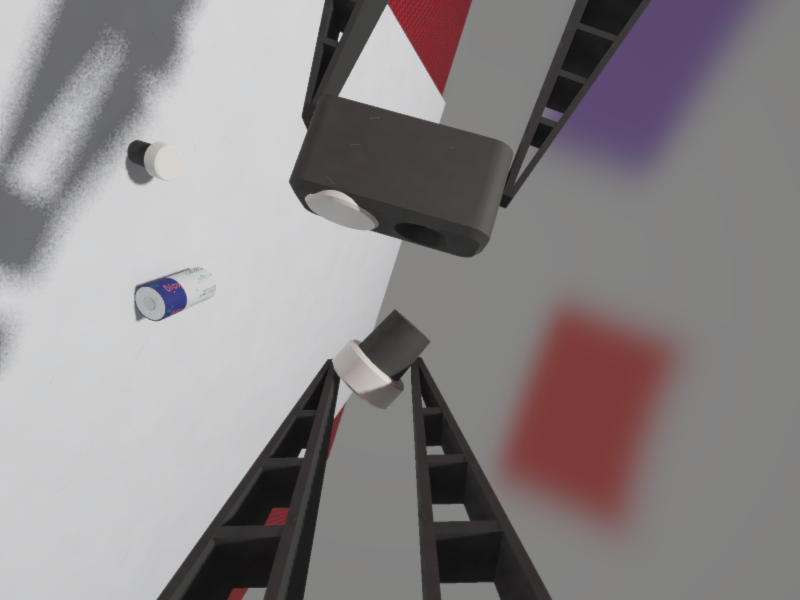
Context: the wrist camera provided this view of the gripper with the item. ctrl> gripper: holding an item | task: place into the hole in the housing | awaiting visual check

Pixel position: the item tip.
x=412, y=325
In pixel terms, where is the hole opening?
x=421, y=235
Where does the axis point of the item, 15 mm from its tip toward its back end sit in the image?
x=383, y=356
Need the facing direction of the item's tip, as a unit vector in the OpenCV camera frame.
[0.67, -0.74, 0.00]
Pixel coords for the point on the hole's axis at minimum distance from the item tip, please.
x=396, y=317
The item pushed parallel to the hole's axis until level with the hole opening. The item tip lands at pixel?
x=435, y=248
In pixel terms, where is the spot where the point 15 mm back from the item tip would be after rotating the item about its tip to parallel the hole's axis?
x=400, y=366
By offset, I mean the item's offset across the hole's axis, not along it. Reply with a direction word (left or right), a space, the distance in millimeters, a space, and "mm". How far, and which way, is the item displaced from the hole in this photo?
right 6.2 mm
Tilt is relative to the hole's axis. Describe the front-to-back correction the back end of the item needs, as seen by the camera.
Leaning toward the camera
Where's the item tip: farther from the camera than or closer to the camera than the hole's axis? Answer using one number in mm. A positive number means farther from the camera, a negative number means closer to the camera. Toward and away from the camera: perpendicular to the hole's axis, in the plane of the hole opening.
10.0
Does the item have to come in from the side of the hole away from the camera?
Yes
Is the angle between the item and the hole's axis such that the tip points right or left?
right
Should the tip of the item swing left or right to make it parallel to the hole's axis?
left
